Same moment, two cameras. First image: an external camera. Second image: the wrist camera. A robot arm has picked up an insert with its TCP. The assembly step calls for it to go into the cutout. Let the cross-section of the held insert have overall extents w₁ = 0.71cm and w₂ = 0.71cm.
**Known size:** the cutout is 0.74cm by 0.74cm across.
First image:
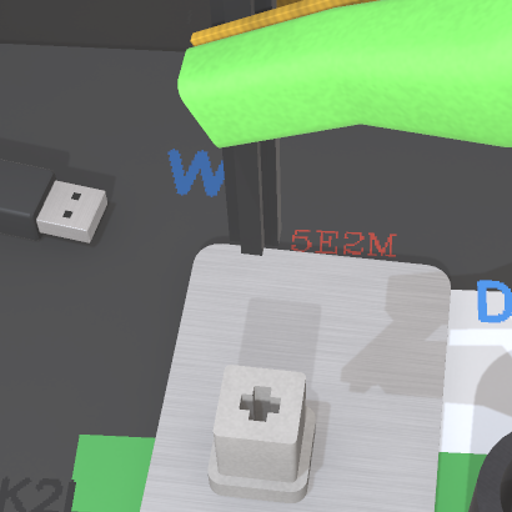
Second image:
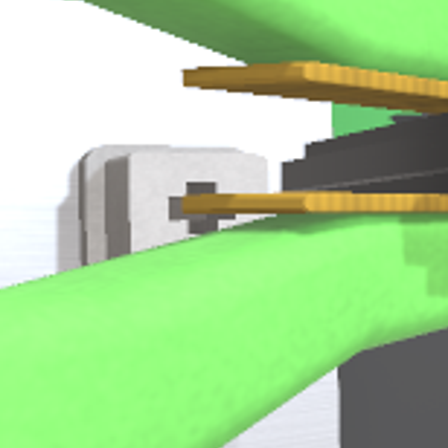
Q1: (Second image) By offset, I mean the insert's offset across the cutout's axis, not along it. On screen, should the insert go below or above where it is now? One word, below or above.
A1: below

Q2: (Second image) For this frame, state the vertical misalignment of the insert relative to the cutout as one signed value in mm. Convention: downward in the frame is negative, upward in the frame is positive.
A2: +2.1 mm

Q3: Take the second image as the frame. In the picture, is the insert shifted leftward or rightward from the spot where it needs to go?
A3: It's shifted leftward.

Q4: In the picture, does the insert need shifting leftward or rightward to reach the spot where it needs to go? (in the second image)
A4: It needs shifting rightward.

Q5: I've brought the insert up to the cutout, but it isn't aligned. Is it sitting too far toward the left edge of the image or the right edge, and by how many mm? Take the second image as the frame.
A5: The left edge, 1.2 mm
